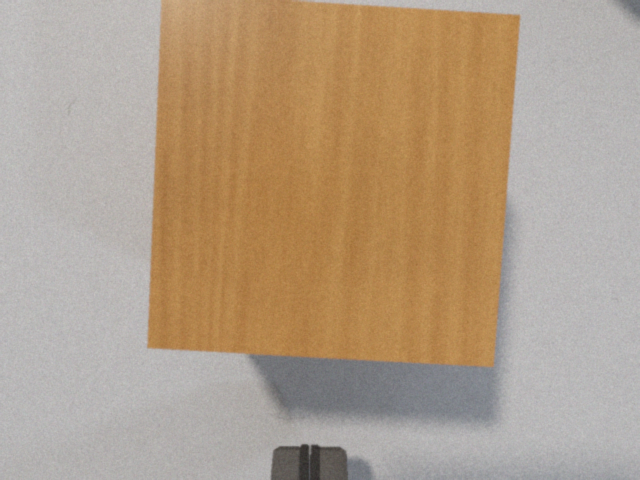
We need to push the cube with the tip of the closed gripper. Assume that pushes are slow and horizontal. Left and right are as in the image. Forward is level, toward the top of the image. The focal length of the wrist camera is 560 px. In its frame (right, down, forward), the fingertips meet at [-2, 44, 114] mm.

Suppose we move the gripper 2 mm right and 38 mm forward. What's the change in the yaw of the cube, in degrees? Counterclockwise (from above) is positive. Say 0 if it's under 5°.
0

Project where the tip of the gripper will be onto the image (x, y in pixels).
[317, 272]

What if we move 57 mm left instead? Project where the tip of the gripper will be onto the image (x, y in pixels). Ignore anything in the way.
[29, 459]
